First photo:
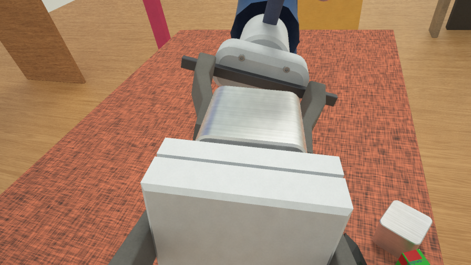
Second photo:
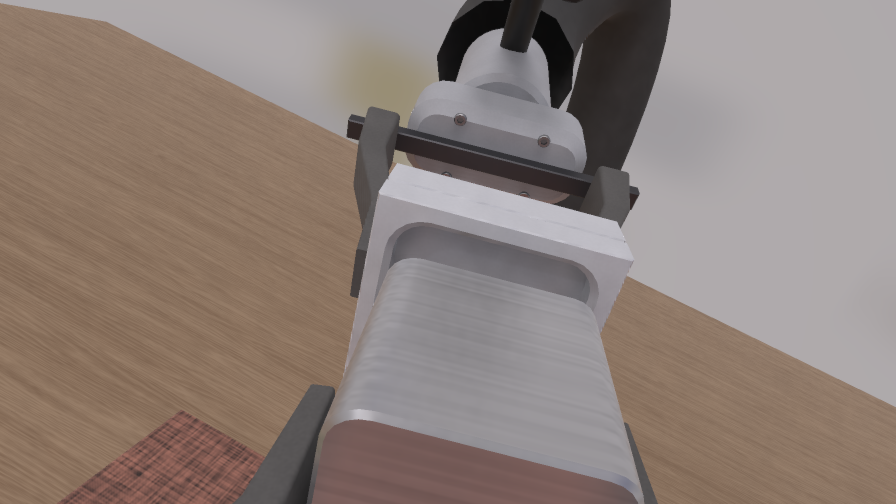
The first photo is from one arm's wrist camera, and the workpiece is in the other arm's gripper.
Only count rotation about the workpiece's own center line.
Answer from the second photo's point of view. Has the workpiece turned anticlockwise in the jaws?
no
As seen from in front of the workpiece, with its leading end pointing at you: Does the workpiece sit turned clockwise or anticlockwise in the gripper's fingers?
anticlockwise
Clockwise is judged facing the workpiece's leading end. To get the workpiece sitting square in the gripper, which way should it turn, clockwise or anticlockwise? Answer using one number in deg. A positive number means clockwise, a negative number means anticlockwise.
10
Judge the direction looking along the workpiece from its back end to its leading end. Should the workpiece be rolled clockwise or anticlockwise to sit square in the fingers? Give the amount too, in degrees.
10° anticlockwise
